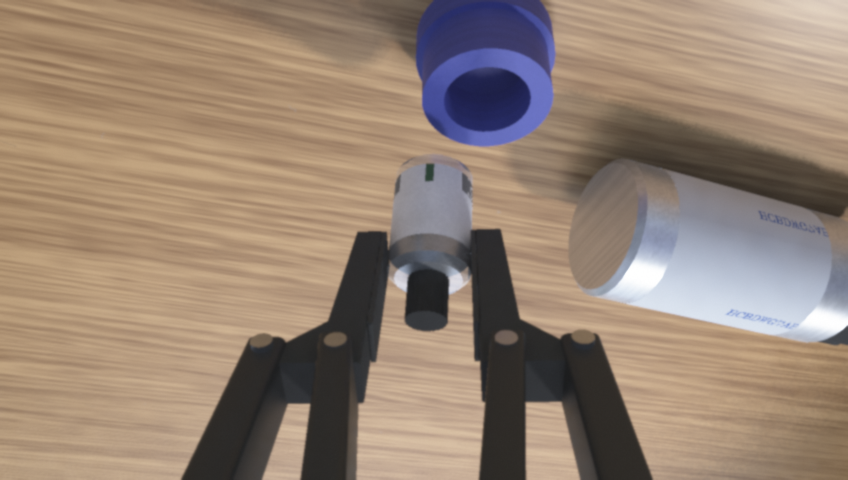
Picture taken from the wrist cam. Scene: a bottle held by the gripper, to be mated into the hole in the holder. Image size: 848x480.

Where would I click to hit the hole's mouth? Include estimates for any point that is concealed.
(487, 101)
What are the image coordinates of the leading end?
(434, 174)
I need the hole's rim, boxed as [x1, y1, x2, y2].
[444, 67, 530, 131]
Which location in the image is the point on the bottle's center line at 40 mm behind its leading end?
(427, 296)
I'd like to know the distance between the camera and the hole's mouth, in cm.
19.9 cm
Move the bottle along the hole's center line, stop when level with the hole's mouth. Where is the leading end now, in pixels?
(434, 152)
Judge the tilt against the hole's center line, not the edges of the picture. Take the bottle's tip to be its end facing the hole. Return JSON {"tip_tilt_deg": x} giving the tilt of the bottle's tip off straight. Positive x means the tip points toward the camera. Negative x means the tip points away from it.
{"tip_tilt_deg": 2}
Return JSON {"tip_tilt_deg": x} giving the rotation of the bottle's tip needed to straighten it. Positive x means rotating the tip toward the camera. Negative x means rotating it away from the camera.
{"tip_tilt_deg": -2}
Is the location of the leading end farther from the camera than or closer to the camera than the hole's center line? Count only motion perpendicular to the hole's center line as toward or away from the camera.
farther
